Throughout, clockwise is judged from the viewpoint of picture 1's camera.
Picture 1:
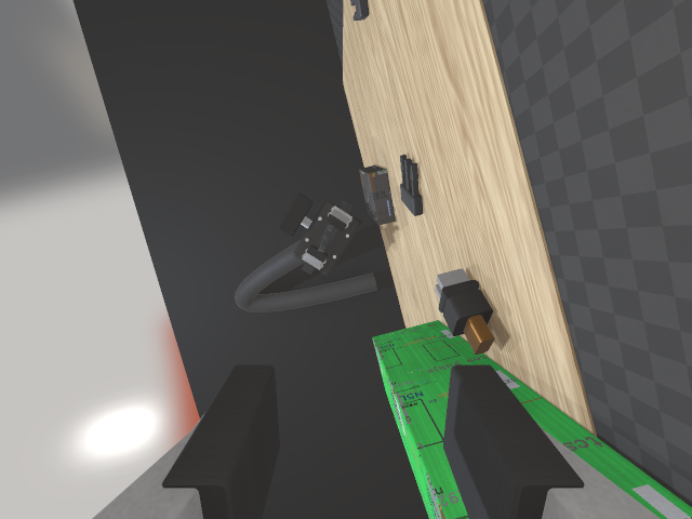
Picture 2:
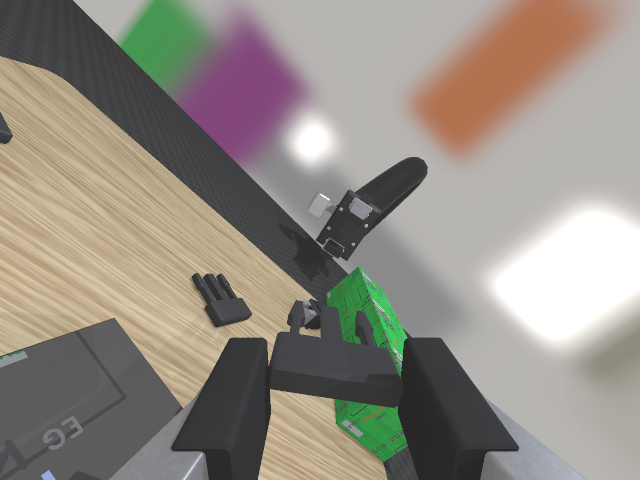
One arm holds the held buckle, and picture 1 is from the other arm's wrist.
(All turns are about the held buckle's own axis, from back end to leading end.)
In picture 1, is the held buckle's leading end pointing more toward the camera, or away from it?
Toward
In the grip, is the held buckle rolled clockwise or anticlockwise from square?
Anticlockwise
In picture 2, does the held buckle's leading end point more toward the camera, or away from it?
Away
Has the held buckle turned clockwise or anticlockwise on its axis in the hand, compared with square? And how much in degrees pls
11° anticlockwise
